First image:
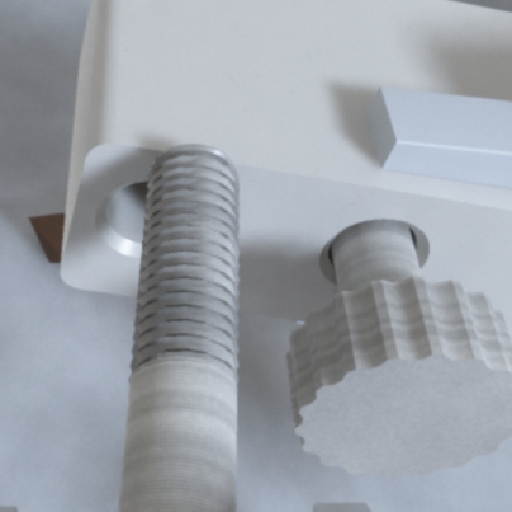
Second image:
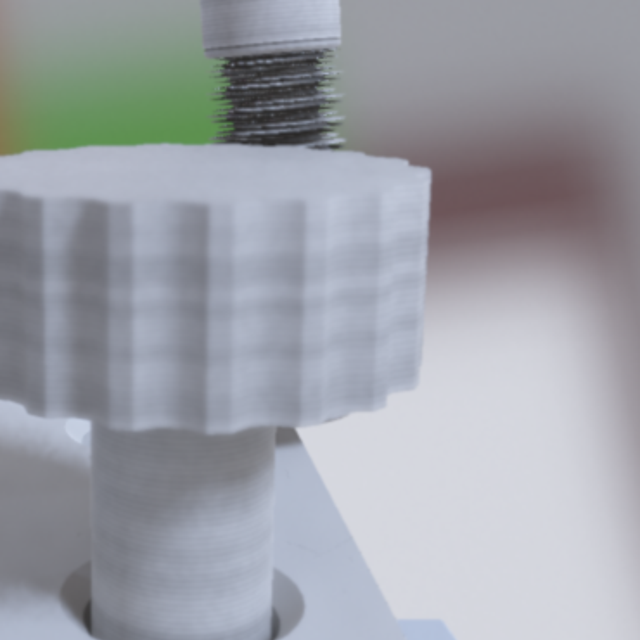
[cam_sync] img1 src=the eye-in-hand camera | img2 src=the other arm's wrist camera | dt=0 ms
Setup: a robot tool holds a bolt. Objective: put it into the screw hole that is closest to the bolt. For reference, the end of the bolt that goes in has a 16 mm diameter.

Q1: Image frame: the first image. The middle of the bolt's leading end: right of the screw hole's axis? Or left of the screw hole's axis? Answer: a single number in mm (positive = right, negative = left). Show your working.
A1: Tip at (193, 174), screw hole at (150, 221)
Gap along the axis ≈ 3.4 mm
Pushed straight in, it lands at (193, 160)
Its miss has a component of 43.8 px right
Scale that way ≈ 5.46 px/mm
Offset = 43.8 / 5.46 = 8.0 mm
Answer: 8.0
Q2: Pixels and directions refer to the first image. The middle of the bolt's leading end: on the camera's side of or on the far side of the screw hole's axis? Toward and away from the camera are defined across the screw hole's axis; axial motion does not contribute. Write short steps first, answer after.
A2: The first image: tip at (193, 174), screw hole at (150, 221)
The second image: tip at (292, 408), screw hole at (150, 426)
Let g be the gap along the axis, d the offset away from the first image's camera, and s the offset to the right in the first image
s ≈ 8.0 mm
In the first image it looks -8.2 mm out along the axis: 0.71 g + 0.7 d - 0.02 s = -8.2
In the second image it looks 2.3 mm out along the axis: 0.95 g - 0.1 d - 0.31 s = 2.3
Solving: g = 3.5 mm, d = -15.0 mm
Answer: Camera's side
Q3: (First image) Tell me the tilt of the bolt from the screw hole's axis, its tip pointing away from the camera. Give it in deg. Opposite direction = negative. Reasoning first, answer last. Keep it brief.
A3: Tip at (193, 174)
50 mm back along its center line: (180, 432)
If it were straight, that would be at (204, 422)
The difference has a component of 11.0 px away from the camera
At about 3.82 px/mm, that's 11.0 / 3.82 = 2.9 mm
Its tail end leans asin(2.9 / 50) = 3° that way, so its tip points towards the camera
Answer: -3
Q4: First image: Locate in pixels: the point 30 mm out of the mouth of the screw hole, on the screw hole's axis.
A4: (150, 349)
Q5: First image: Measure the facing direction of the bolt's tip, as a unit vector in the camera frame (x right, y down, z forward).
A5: [0.09, -0.78, 0.62]
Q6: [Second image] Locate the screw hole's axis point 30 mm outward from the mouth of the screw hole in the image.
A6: (151, 184)
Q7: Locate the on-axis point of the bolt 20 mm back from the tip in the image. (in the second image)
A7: (282, 242)
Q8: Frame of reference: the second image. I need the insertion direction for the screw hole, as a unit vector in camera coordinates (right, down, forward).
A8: [0.01, 0.98, 0.20]
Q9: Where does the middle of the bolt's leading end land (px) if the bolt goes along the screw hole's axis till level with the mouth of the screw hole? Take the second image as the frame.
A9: (291, 436)
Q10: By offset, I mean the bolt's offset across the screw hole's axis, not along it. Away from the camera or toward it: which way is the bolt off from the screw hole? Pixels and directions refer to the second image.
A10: toward
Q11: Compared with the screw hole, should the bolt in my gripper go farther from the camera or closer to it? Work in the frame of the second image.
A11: It should go farther from the camera.
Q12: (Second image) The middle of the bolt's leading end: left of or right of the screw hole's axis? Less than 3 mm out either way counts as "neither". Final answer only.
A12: Right
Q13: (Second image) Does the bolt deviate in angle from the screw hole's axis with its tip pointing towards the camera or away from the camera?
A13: Towards
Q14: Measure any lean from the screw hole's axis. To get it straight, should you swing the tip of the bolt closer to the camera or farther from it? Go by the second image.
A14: farther
